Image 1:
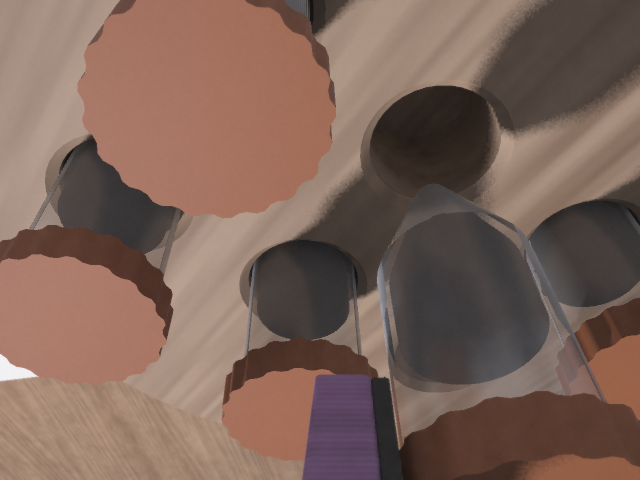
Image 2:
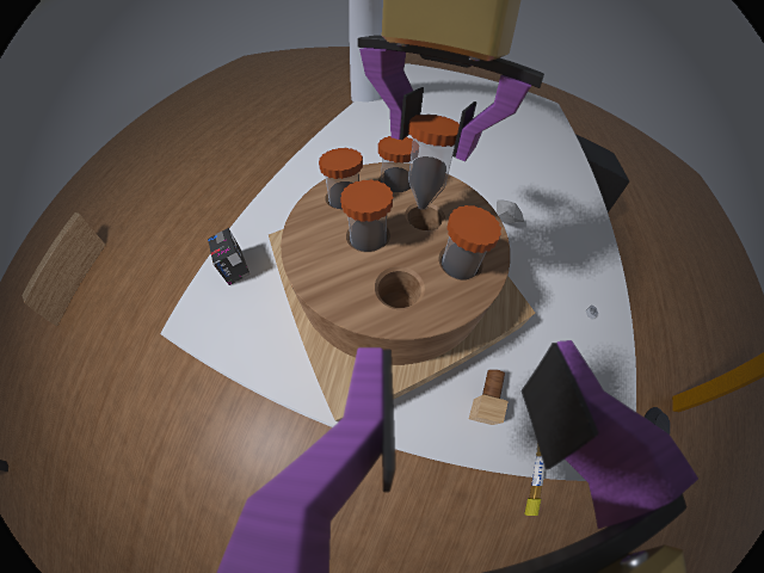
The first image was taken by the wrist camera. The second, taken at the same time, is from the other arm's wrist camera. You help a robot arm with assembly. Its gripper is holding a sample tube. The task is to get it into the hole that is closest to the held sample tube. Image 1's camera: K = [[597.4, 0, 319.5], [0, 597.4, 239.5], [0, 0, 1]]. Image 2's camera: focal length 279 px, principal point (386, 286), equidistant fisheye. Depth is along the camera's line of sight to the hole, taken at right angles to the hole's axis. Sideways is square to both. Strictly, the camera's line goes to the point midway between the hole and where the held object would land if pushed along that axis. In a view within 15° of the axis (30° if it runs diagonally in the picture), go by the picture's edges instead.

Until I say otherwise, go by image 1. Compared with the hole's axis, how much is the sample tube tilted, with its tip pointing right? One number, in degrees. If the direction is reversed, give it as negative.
-1

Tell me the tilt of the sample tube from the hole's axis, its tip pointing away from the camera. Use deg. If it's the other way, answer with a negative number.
+2

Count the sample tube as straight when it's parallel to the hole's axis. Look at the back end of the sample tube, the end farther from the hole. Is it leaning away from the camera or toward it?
Toward it

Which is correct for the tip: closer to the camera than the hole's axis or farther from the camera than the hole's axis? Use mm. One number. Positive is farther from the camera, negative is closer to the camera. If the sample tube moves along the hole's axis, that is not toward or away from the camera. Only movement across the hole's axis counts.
+2.5

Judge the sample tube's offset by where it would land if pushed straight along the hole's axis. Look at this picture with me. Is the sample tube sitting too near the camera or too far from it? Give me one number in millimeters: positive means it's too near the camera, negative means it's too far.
-2.5 mm
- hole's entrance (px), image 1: (436, 151)
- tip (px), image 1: (431, 197)
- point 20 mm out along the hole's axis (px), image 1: (456, 213)
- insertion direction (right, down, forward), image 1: [-0.02, -0.64, 0.77]
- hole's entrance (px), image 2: (425, 215)
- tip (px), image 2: (422, 207)
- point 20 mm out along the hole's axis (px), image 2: (429, 195)
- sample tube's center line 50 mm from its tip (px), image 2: (433, 143)
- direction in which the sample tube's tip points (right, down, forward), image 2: [-0.05, 0.55, 0.83]
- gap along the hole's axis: 10.5 mm
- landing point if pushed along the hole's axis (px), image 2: (420, 217)
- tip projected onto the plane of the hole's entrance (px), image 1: (423, 166)

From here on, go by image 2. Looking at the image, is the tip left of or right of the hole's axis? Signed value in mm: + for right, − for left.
-3.1
